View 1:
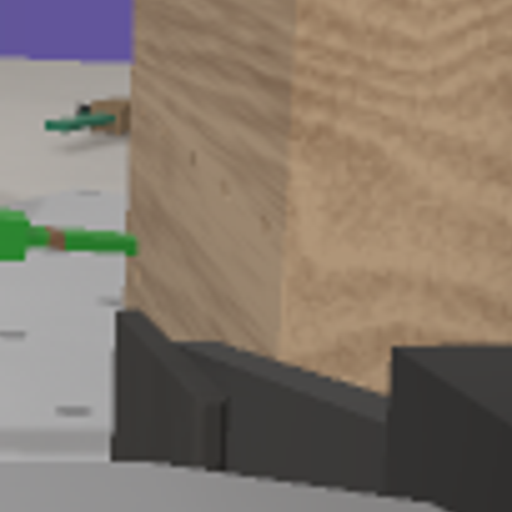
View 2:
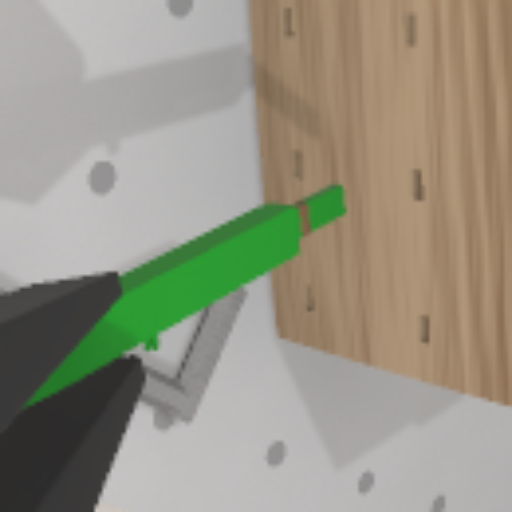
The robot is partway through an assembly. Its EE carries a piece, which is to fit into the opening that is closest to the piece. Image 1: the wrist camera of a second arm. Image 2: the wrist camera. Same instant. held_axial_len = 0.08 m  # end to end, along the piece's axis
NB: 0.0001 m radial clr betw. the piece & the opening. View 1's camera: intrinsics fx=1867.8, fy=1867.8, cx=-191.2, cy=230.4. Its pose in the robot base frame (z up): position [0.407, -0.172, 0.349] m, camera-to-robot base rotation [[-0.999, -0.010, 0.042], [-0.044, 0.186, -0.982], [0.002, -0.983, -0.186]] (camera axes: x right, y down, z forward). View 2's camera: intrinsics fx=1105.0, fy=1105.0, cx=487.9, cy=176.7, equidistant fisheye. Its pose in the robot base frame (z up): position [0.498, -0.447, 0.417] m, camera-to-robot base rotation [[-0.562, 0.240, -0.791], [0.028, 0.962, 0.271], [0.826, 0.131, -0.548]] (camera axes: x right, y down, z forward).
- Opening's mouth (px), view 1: [225, 189]
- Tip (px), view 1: [134, 244]
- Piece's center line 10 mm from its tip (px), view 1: [53, 238]
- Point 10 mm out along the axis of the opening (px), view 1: [142, 188]
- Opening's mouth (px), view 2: [417, 185]
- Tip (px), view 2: [340, 198]
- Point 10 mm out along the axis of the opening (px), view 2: [376, 201]
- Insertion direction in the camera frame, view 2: [0.56, -0.24, 0.79]
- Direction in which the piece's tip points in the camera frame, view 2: [0.50, -0.30, 0.81]
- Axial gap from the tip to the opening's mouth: 11 mm
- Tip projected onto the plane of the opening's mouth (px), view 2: [384, 181]
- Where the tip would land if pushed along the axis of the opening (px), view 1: [223, 245]

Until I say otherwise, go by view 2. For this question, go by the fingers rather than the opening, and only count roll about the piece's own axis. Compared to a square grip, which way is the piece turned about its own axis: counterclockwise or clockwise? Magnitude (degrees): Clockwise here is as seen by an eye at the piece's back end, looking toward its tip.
Hard to tell from this view: probably between 36° clockwise and 4° clockwise. A closer look or another angle would help.

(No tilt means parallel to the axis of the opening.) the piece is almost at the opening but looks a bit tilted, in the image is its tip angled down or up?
its tip is angled up.

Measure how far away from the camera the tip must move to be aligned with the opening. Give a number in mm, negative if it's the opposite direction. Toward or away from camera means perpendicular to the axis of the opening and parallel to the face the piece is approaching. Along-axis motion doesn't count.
-6

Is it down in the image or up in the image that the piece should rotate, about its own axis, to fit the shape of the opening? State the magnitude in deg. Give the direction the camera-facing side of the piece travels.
Unclear from this view: probably between 27° up and 4° down. I'd look again from closer, or from another side.

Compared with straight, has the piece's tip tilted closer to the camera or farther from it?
Farther from the camera.

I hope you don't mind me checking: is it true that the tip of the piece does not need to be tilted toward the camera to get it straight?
No
